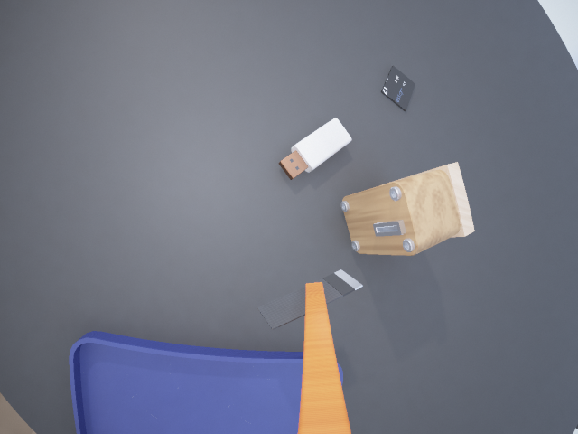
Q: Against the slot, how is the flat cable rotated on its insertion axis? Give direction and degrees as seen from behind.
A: Clockwise 24°
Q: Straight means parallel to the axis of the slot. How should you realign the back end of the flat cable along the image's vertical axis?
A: Tilt it up
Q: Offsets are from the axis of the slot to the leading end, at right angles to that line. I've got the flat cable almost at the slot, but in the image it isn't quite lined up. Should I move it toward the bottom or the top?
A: top
